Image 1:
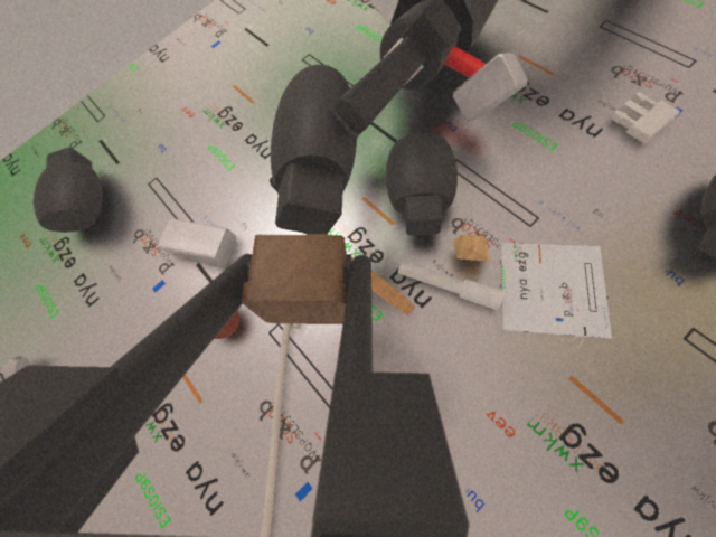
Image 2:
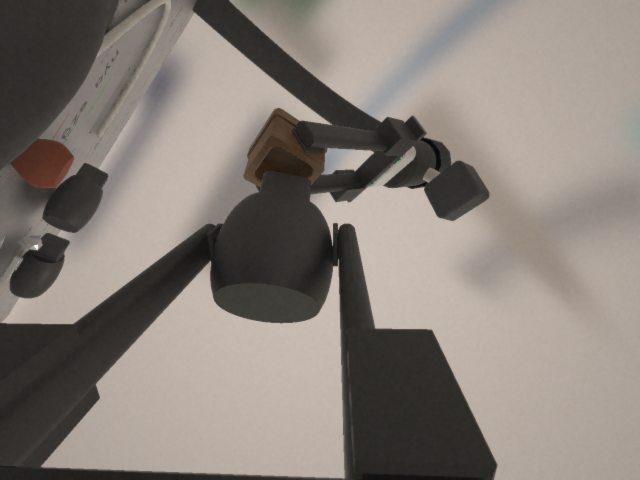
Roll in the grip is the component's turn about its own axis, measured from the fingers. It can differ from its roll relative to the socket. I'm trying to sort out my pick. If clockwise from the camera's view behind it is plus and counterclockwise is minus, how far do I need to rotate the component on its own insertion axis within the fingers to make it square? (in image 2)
-14°
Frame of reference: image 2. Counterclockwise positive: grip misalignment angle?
-14°
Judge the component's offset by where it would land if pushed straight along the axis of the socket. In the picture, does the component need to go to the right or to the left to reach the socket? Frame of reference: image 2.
It needs to go to the left.
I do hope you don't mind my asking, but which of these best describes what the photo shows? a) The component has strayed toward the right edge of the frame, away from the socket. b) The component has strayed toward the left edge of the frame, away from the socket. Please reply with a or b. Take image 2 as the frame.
a
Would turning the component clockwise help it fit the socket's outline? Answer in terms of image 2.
Yes.
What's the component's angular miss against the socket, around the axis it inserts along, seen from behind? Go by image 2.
24 degrees counterclockwise
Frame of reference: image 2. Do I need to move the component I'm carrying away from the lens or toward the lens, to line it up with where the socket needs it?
I need to move it toward the lens.
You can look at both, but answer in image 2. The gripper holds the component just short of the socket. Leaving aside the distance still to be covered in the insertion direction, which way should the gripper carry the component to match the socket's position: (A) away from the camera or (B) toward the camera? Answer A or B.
B
